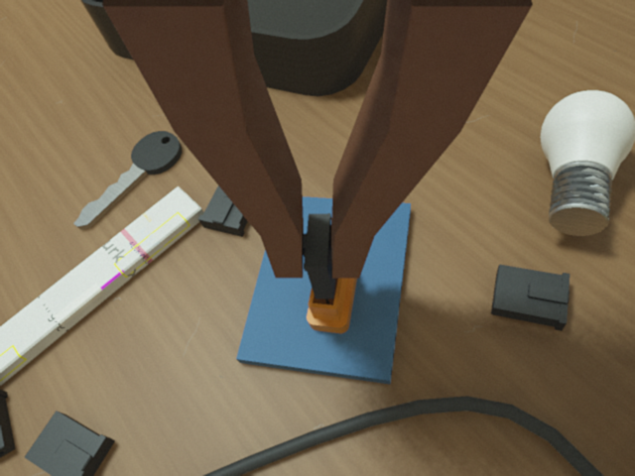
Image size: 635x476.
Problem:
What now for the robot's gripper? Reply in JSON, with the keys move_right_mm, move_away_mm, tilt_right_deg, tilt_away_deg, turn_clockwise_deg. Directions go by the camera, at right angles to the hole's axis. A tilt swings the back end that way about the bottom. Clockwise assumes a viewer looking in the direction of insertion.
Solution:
{"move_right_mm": -0.1, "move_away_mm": -0.1, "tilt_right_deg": -2, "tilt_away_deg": -1, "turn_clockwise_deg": 7}
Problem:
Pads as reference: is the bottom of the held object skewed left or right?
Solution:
right
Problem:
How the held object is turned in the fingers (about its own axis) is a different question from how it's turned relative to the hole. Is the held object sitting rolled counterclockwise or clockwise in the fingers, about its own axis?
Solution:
clockwise
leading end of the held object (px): [326, 276]
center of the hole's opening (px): [327, 279]
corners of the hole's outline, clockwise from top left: [321, 255], [342, 257], [333, 305], [312, 303]
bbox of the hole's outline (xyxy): [312, 255, 342, 305]
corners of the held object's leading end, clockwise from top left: [318, 254], [337, 254], [334, 299], [315, 299]
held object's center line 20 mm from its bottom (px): [317, 240]
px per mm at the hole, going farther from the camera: 3.0
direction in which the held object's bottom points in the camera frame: [0.13, 0.53, 0.84]
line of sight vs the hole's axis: 27°
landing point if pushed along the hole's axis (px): [327, 279]
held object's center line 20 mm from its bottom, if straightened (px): [315, 242]
